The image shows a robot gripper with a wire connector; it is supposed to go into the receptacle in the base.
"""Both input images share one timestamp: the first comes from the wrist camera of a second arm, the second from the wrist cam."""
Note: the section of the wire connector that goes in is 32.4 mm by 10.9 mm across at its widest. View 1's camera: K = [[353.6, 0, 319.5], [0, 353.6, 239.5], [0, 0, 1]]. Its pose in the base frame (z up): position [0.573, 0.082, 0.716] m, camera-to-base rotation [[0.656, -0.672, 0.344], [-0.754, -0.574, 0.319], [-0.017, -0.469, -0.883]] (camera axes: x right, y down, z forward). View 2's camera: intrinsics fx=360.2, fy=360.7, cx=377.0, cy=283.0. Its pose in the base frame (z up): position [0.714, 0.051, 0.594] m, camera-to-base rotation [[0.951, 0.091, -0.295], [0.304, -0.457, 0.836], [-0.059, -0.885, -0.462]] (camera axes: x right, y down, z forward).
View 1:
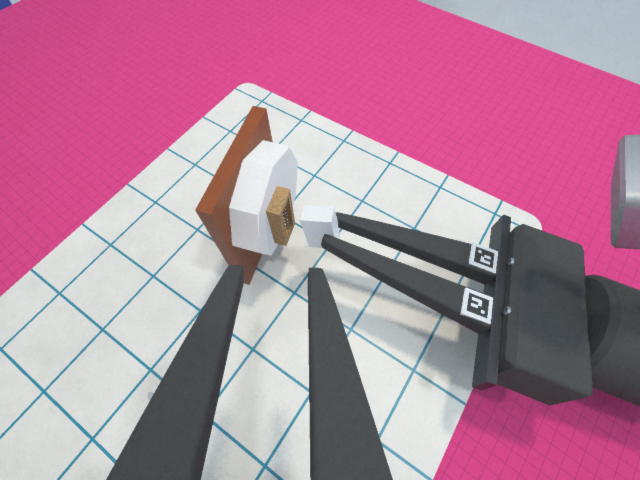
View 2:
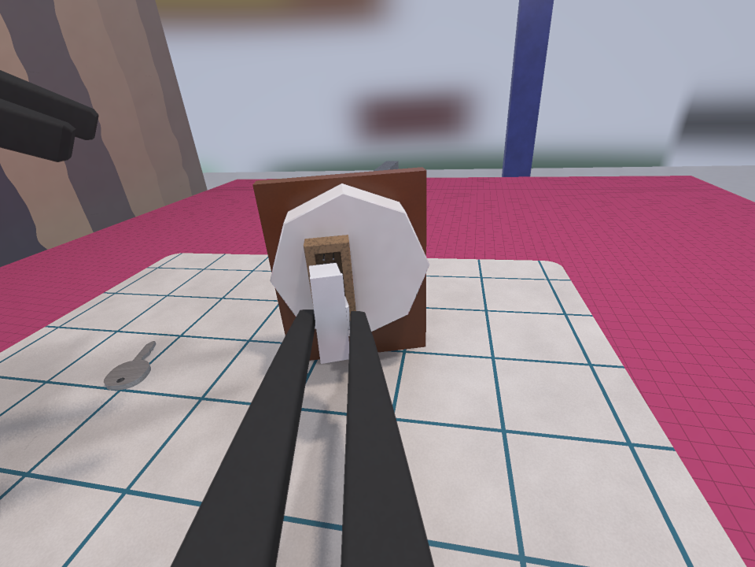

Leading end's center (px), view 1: (306, 227)
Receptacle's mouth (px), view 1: (288, 219)
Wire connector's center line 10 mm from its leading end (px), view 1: (321, 228)
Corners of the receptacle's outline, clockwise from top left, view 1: (288, 198), (293, 225), (287, 238), (282, 212)
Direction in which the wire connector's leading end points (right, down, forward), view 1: [-0.97, -0.08, 0.22]
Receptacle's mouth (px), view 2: (332, 286)
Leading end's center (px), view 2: (326, 301)
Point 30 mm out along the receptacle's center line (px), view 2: (332, 323)
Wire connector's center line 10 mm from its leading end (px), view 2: (329, 311)
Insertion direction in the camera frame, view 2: [-0.11, -0.45, 0.88]
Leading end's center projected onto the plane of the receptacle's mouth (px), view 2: (327, 287)
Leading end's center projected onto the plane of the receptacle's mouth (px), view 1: (287, 222)
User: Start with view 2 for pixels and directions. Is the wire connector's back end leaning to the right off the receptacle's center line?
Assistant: Yes
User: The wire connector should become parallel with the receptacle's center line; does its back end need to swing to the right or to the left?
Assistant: Left
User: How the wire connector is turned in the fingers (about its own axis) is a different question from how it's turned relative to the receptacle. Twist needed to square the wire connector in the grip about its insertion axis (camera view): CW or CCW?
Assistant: CW
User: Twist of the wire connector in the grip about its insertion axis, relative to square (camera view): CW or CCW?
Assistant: CCW
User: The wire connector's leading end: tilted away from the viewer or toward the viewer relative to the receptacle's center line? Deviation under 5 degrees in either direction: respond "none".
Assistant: Away
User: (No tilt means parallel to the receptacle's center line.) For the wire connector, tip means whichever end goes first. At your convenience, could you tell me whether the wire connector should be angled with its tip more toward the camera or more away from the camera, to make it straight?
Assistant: Toward
